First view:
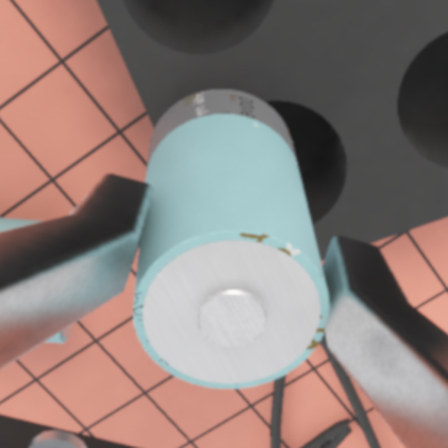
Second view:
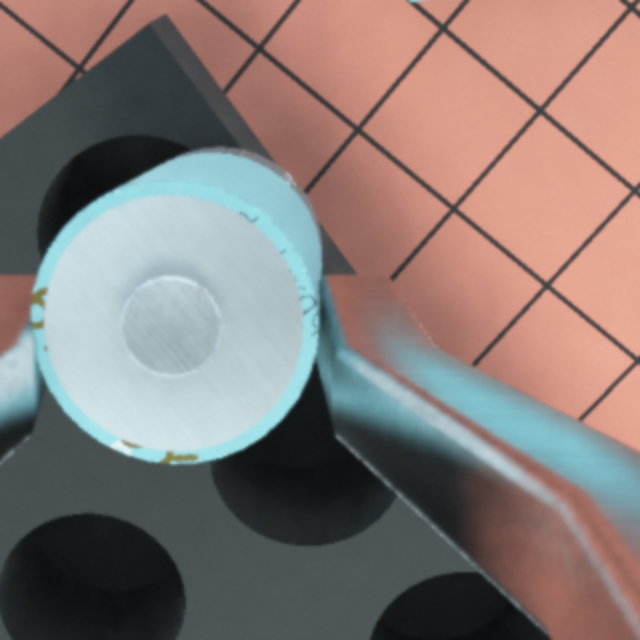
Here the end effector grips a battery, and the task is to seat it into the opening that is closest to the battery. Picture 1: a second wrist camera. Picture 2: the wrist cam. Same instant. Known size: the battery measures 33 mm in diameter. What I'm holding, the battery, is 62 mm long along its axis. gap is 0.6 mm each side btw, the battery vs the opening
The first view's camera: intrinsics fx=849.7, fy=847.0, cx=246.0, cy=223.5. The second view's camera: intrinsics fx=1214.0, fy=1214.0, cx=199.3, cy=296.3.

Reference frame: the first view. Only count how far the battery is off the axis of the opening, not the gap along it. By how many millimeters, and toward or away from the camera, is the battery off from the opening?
6 mm toward the camera.

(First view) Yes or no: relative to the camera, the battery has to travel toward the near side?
No

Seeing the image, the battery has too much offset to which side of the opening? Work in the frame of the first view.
The left

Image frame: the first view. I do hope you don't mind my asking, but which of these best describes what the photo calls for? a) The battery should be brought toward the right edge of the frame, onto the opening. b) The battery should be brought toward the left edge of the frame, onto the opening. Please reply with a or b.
a

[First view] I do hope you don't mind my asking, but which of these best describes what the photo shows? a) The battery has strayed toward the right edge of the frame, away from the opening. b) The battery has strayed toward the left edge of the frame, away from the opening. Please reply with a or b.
b

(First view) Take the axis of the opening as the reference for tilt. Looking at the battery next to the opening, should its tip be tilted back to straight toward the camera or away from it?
Its tip should be tilted back away from the camera.

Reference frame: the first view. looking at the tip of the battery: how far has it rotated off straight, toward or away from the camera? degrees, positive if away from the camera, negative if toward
-5.9°
